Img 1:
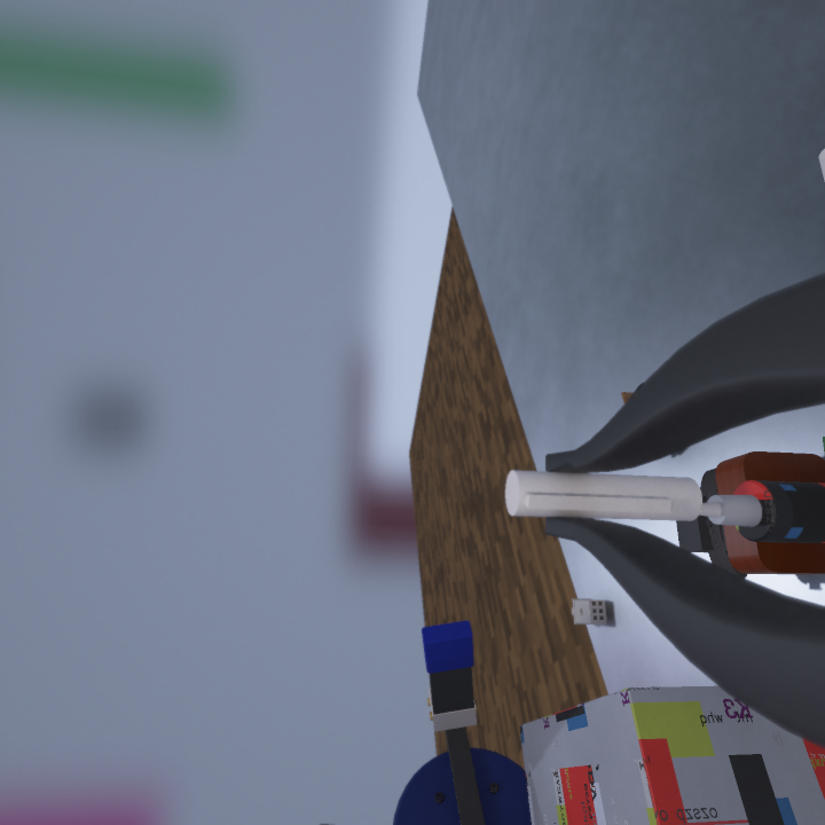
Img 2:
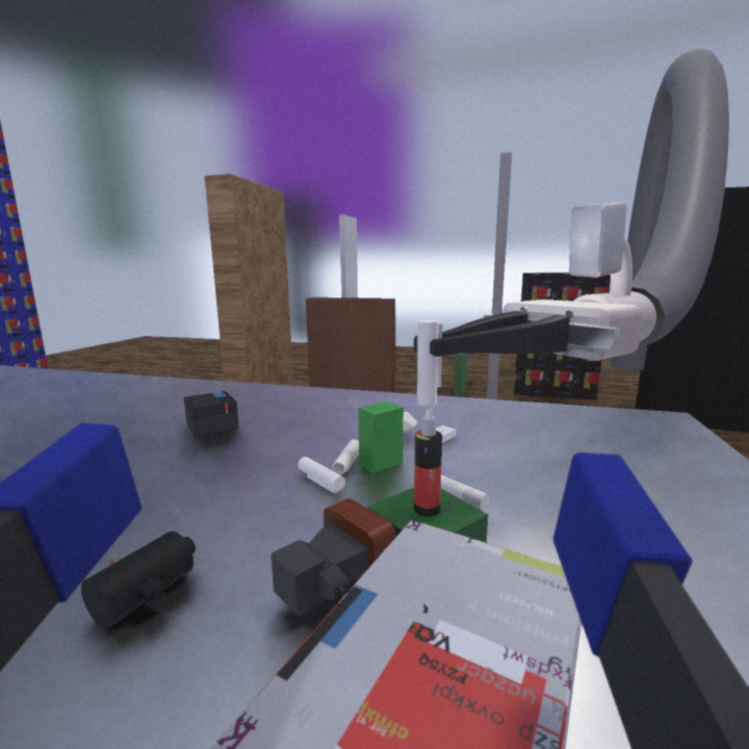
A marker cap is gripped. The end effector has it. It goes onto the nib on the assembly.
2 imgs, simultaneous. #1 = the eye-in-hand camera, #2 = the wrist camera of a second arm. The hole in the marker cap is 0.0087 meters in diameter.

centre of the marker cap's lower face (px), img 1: [689, 499]
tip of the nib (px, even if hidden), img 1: [692, 509]
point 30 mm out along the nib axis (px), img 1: [577, 505]
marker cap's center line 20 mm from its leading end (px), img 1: [613, 496]
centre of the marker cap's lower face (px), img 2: [426, 403]
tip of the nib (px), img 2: [429, 406]
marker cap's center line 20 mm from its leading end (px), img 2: [427, 368]
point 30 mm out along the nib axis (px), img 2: [430, 352]
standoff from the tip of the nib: 1 mm
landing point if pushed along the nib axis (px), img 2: [426, 405]
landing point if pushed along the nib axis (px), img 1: [693, 499]

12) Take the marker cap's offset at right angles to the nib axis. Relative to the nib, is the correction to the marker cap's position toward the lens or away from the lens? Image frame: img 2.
Toward the lens

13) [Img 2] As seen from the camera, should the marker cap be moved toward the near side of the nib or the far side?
near

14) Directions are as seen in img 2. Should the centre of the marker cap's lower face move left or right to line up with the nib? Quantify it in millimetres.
1 mm right

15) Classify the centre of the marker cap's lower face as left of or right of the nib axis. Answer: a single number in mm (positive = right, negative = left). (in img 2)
-1

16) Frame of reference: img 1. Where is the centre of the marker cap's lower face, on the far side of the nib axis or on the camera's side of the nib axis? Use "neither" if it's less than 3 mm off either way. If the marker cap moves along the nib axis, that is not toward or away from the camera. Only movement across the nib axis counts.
neither
